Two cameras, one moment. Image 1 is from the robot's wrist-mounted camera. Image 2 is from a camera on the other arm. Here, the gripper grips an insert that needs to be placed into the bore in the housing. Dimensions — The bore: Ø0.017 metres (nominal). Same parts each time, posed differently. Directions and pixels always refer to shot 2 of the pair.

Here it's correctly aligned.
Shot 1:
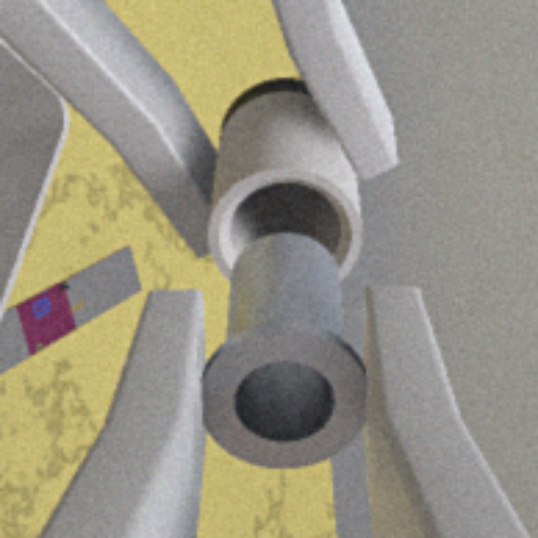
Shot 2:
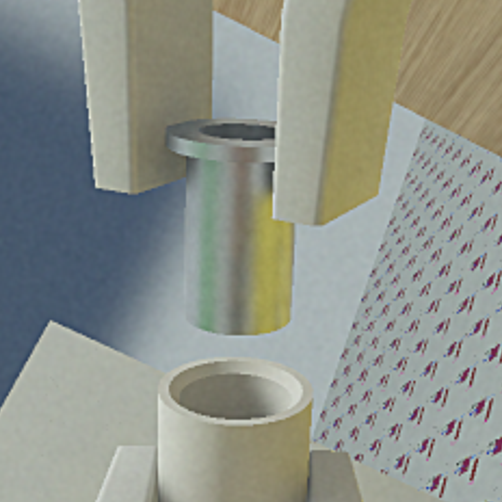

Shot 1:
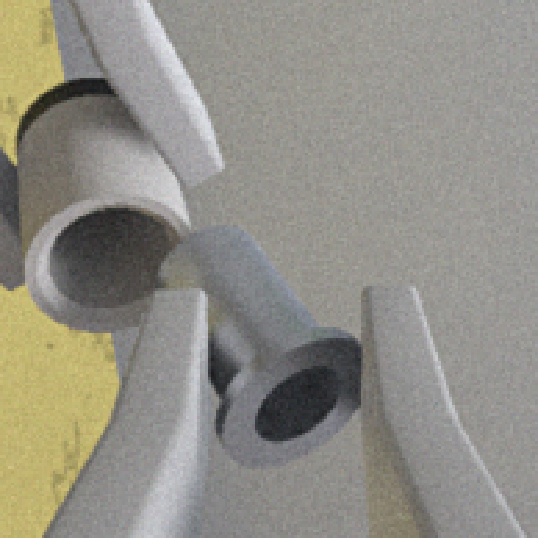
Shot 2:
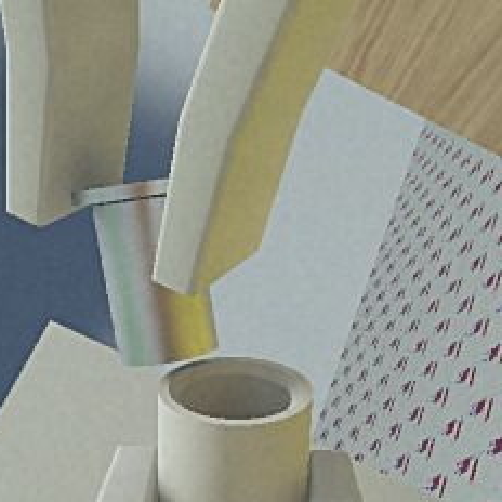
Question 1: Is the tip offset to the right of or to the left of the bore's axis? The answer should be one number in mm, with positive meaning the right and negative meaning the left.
-10

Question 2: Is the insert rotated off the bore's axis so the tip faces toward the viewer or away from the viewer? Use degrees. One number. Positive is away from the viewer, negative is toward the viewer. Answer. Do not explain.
-13

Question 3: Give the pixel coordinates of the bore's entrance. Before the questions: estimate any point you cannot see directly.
(235, 388)

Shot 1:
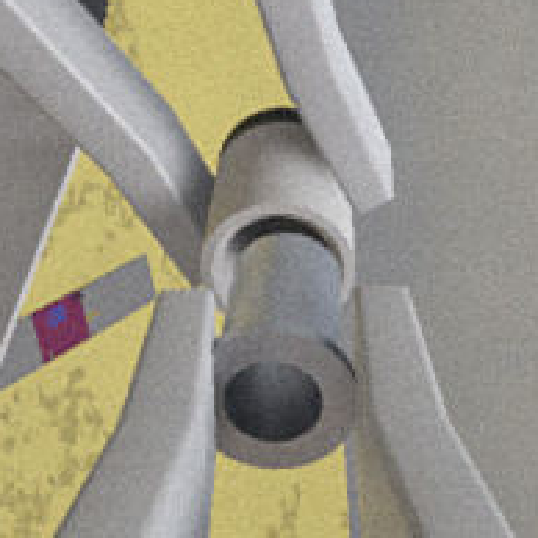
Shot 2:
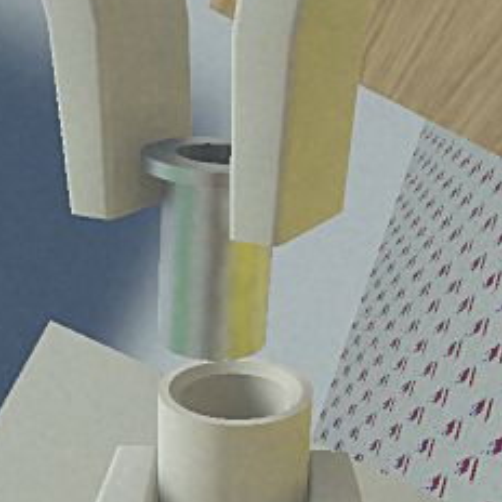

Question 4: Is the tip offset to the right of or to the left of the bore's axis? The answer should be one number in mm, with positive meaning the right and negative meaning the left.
-4

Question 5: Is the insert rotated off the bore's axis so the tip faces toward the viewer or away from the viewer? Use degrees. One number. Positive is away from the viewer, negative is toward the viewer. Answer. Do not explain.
1

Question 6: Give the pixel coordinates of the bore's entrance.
(235, 388)

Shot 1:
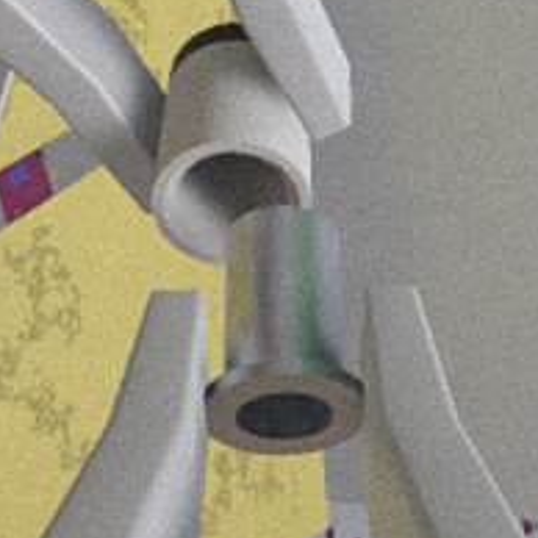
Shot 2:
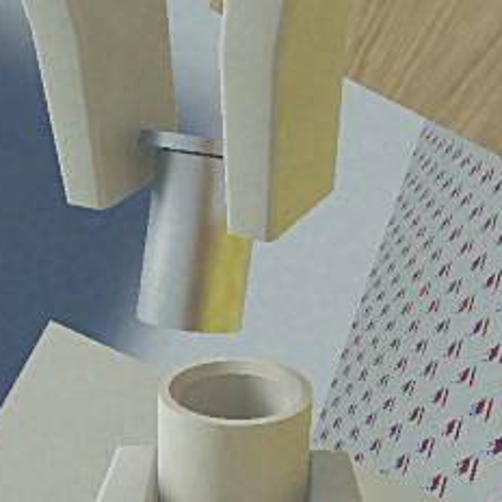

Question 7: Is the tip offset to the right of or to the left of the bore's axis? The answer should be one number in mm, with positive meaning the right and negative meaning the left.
-7

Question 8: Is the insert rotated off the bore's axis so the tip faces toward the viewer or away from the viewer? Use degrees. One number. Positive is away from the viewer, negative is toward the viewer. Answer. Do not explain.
-12

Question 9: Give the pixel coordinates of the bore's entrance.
(235, 388)
